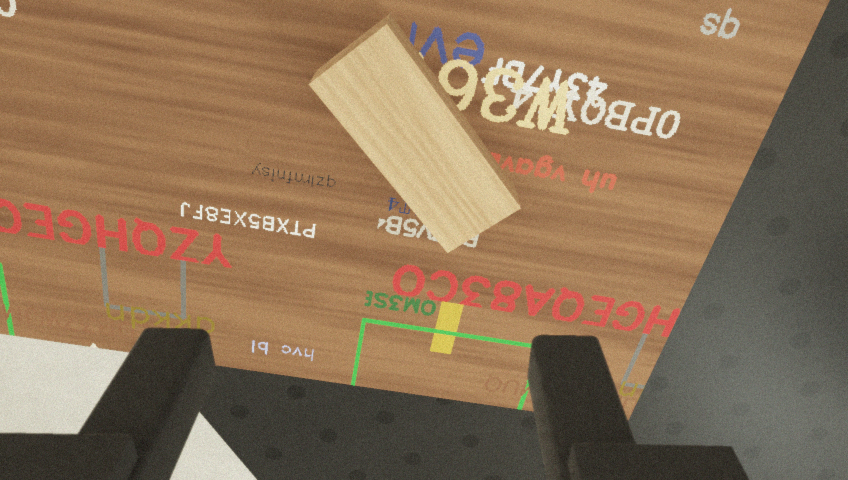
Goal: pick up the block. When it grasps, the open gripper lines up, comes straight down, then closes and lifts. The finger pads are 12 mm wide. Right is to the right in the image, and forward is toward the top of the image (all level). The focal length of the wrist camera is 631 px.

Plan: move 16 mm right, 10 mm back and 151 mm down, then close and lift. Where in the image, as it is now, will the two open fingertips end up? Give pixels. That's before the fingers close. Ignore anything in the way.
(367, 131) and (516, 133)

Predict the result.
A finger hits the block on the way in.

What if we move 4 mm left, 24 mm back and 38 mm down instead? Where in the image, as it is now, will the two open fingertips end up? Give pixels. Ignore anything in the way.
(257, 328) and (486, 332)

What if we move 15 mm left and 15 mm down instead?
(165, 304) and (448, 309)

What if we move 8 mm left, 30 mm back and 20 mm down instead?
(228, 391) and (477, 396)

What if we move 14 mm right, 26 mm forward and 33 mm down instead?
(304, 161) and (583, 166)
